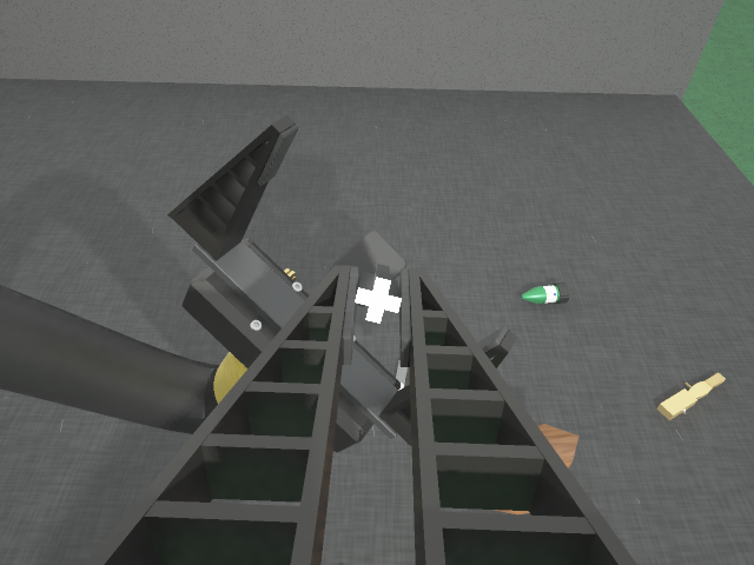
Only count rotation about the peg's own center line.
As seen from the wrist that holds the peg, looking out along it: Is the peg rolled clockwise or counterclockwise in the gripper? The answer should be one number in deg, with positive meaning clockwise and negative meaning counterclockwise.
11.8
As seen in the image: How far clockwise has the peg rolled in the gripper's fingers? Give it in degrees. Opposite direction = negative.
11.8
